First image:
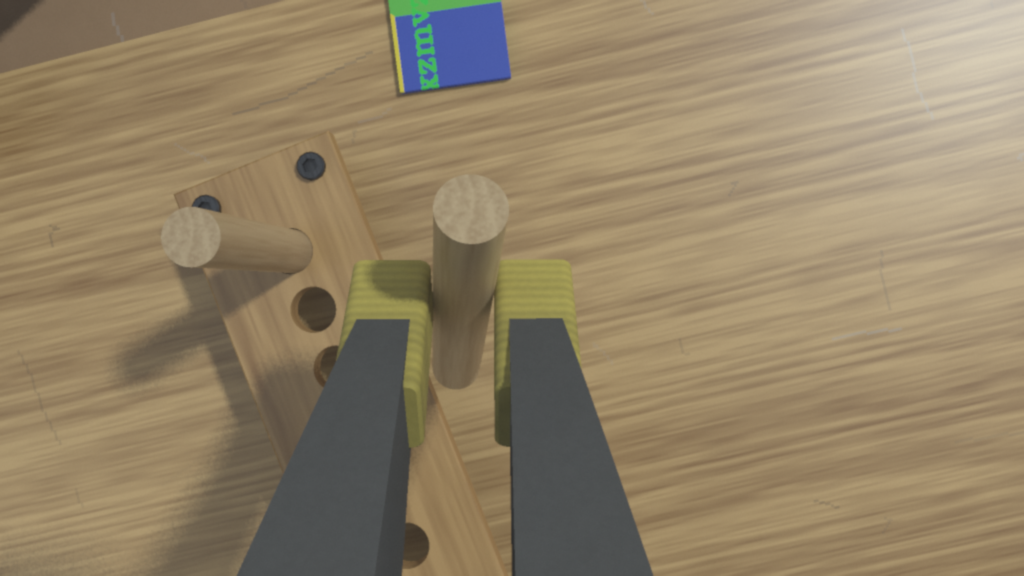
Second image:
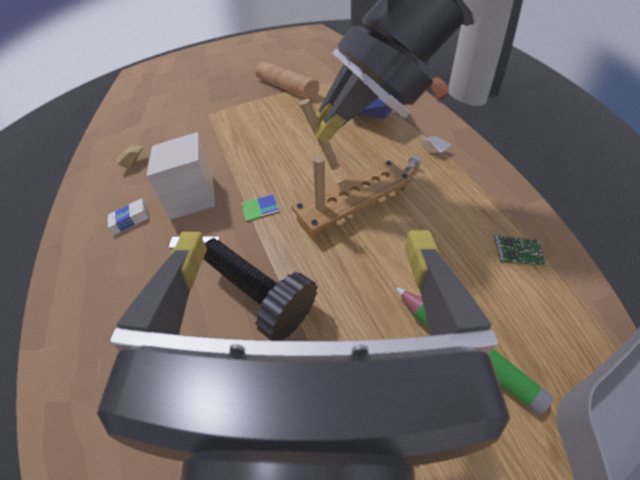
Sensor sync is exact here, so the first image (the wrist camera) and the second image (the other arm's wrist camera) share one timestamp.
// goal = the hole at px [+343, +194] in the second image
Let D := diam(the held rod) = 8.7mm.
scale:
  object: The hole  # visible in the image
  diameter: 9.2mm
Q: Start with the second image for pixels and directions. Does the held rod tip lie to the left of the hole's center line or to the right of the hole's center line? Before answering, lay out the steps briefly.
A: Tip at (335, 166), hole at (343, 194)
Gap along the axis ≈ 12.3 mm
Pushed straight in, it lands at (335, 177)
Its miss has a component of 9.3 px to the left
Scale that way ≈ 1.11 px/mm
Offset = 9.3 / 1.11 = 8.4 mm
Answer: left
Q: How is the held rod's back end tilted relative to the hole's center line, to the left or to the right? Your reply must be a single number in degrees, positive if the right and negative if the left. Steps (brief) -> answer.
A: Tip at (335, 166)
50 mm back along its center line: (313, 121)
If it were straight, that would be at (335, 119)
The difference has a component of 22.3 px to the left
At about 1.24 px/mm, that's 22.3 / 1.24 = 18.0 mm
Its back end leans asin(18.0 / 50) = 21° that way, so its tip points to the right
Answer: -21
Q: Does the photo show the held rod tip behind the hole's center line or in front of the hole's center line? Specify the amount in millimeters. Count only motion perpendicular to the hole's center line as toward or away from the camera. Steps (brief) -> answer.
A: The second image: tip at (335, 166), hole at (343, 194)
The first image: tip at (456, 366), hole at (336, 368)
Let g be the gap along the axis, d the offset away from the second image's camera, and s the offset to the right in the second image
s ≈ -8.4 mm
In the second image it looks 25.2 mm out along the axis: 0.72 g + 0.7 d + 0.02 s = 25.2
In the first image it looks -20.4 mm out along the axis: 0.24 g - 0.79 d + 0.57 s = -20.4
Solving: g = 12.4 mm, d = 23.5 mm
Answer: 23.5 mm behind
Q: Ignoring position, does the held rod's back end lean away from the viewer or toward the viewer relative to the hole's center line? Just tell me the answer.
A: away
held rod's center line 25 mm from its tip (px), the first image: (460, 325)
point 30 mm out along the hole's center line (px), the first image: (294, 383)
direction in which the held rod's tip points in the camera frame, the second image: [0.38, 0.60, 0.70]
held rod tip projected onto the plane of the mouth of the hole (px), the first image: (462, 361)
